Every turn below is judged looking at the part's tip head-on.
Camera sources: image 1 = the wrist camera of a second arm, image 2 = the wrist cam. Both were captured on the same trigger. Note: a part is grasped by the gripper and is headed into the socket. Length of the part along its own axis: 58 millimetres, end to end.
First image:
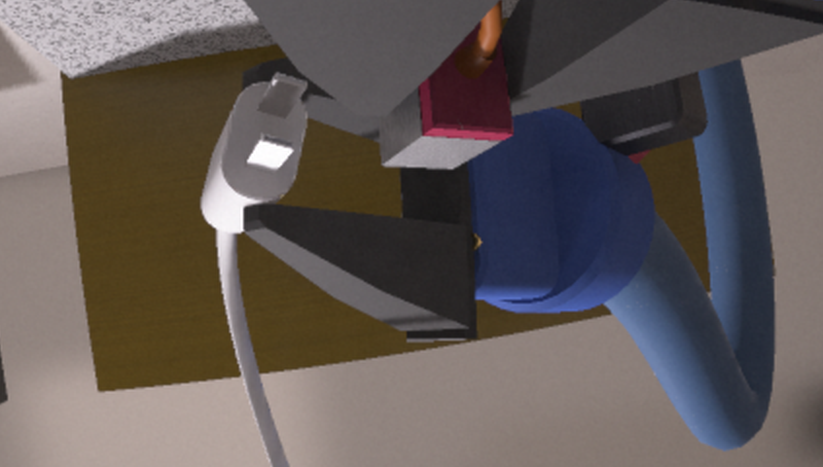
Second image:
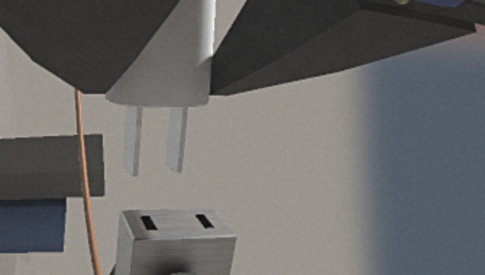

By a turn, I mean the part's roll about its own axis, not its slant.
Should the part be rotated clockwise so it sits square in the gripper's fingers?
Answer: No
